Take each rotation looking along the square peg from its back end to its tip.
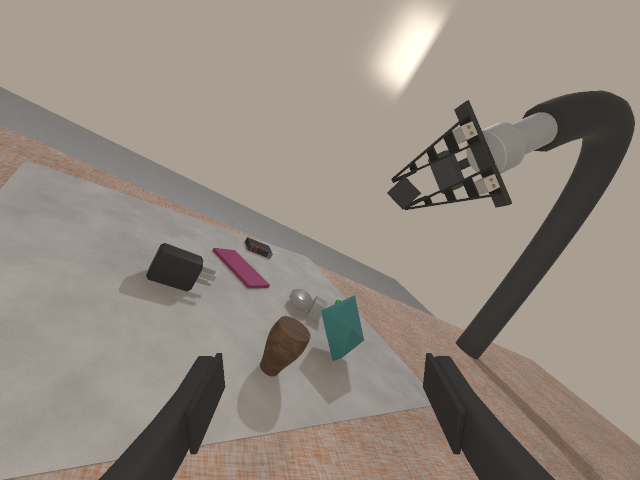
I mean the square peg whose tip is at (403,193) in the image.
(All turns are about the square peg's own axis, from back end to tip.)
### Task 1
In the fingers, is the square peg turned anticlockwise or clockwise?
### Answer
Clockwise
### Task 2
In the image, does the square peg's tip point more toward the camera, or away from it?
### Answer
Toward
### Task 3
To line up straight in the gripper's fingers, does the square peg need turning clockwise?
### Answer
No
